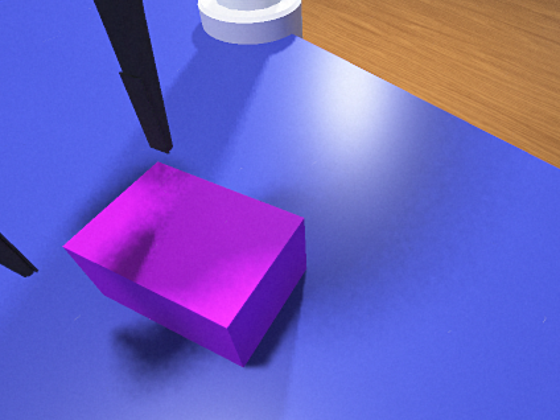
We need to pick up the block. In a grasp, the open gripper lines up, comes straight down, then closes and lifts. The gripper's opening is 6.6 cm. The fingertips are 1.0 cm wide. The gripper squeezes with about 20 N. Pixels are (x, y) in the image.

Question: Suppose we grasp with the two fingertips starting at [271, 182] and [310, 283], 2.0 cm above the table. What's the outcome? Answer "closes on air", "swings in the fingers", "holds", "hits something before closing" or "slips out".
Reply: slips out
